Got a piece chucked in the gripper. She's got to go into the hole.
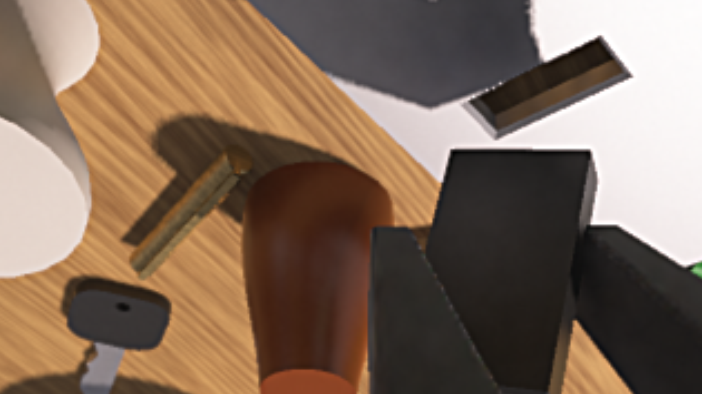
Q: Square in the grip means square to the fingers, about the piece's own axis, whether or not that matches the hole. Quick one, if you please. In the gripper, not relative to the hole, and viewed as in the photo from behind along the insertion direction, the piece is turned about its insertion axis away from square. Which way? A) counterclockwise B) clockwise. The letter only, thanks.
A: A
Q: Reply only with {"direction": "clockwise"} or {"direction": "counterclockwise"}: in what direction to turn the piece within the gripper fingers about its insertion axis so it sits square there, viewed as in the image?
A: {"direction": "clockwise"}
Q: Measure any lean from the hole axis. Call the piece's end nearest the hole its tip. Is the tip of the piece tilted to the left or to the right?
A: The tip is tilted to the right.
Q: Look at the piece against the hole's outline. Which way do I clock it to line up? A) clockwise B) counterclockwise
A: B
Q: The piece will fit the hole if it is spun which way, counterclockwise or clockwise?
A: counterclockwise
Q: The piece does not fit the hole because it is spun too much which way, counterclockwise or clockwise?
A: clockwise
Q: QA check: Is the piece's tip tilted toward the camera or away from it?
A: The tip is tilted 5° toward the camera.
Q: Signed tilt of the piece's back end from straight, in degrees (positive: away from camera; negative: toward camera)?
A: +5°
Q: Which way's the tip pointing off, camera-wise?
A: Toward the camera.
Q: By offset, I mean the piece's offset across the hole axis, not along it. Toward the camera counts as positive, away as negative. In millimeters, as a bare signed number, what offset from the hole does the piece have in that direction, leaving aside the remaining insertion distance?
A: -2
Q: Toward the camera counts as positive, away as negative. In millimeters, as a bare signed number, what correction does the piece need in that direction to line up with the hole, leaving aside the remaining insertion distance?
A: 2
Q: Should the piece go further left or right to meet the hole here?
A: right
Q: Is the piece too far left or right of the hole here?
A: left
